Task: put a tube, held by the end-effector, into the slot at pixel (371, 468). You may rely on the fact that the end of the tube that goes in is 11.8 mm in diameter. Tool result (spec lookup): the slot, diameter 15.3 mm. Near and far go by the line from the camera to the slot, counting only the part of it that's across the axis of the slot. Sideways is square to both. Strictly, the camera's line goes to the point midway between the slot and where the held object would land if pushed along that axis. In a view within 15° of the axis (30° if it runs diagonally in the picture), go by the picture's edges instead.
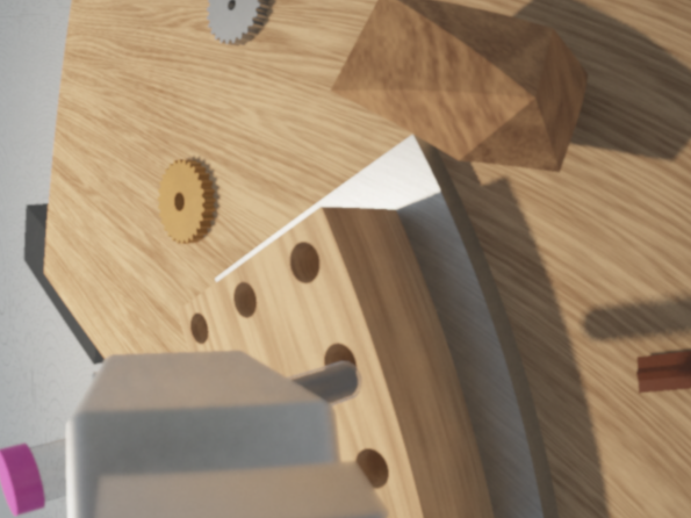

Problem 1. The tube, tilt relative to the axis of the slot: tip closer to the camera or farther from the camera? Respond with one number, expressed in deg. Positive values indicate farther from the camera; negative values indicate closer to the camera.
0
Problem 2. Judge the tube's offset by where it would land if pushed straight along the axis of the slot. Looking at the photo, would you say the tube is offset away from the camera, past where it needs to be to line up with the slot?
No
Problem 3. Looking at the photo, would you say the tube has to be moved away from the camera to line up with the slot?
Yes
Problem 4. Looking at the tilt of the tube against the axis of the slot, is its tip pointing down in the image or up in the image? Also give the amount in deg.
0°
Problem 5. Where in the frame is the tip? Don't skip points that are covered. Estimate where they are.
(348, 379)
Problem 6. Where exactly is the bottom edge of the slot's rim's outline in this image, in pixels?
(379, 488)
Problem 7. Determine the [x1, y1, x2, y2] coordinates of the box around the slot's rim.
[355, 448, 389, 489]
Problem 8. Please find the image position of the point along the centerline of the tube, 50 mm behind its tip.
(218, 422)
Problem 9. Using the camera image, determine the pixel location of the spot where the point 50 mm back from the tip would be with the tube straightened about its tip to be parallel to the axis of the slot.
(218, 422)
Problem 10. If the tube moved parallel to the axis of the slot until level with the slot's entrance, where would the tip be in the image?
(378, 368)
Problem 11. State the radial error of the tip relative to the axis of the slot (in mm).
36.4 mm
